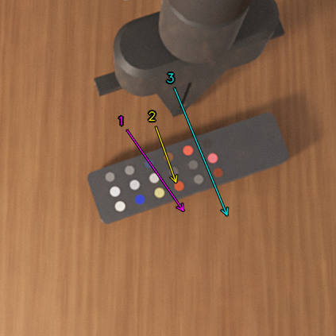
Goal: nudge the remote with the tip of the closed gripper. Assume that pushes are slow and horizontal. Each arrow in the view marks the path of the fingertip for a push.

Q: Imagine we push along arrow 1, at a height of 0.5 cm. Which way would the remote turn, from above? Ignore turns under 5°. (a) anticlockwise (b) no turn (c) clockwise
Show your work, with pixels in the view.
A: The push goes from (127, 130) to (183, 210).
In the view, it goes mostly down.
The center of mass is at (187, 168).
The push's line passes left of the center of mass.
Pushing down, left of the center of mass, turns it counterclockwise.
Answer: a
